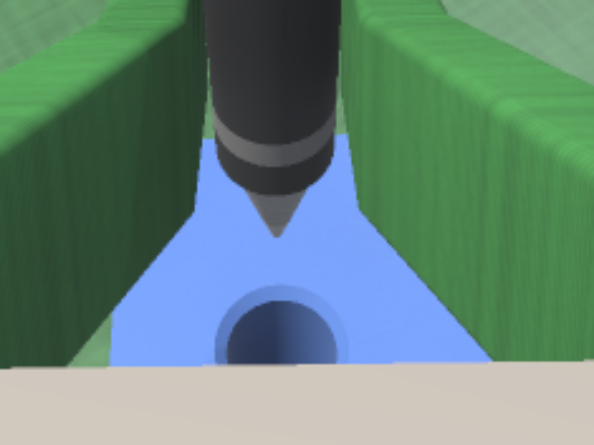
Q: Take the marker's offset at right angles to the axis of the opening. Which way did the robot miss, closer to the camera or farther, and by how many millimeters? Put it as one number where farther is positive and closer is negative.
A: +15 mm
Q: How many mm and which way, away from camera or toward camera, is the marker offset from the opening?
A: 15 mm away from the camera.
